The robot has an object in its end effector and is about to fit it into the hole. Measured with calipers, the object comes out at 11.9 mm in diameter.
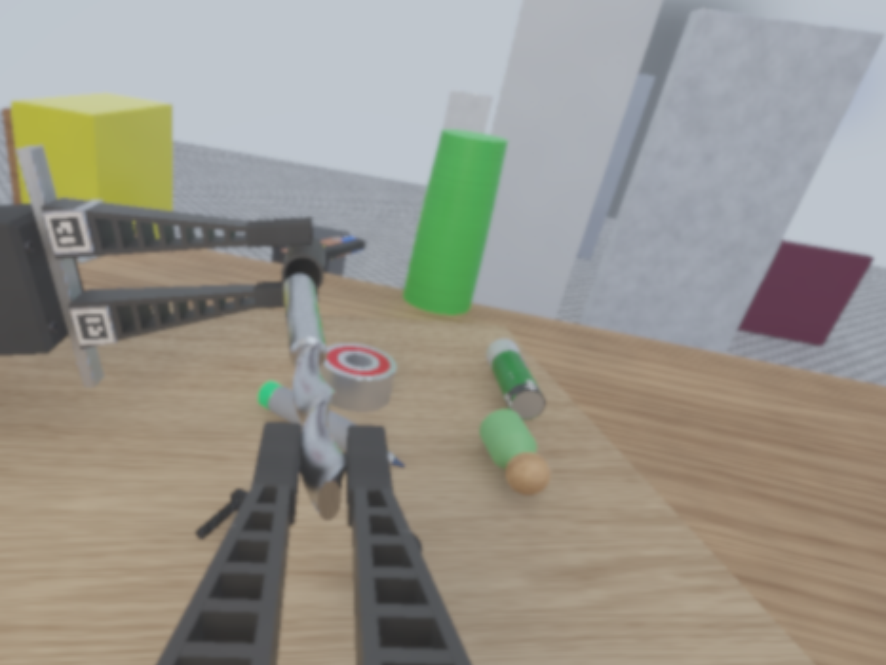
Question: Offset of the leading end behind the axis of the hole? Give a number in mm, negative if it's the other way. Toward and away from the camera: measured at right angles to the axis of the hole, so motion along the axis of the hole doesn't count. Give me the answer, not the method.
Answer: 1.7
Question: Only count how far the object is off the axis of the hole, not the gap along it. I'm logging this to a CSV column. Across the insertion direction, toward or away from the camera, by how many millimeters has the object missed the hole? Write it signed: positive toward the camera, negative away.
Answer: -1.7
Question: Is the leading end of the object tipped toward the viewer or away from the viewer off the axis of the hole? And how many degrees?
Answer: 4° toward
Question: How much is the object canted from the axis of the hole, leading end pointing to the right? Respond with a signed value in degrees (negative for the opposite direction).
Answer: -7
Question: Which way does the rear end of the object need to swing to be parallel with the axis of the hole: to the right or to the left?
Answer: Left
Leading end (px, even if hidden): (298, 288)
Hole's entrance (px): (302, 275)
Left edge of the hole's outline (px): (284, 272)
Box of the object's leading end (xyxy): [286, 276, 311, 299]
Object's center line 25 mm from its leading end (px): (302, 316)
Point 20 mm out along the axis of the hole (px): (299, 291)
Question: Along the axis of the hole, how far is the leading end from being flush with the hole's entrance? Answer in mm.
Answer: Unclear at this size: probably 0 to 16 mm. A closer look would settle it.
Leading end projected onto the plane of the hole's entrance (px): (300, 279)
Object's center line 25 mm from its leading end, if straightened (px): (295, 310)
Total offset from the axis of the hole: 1.8 mm
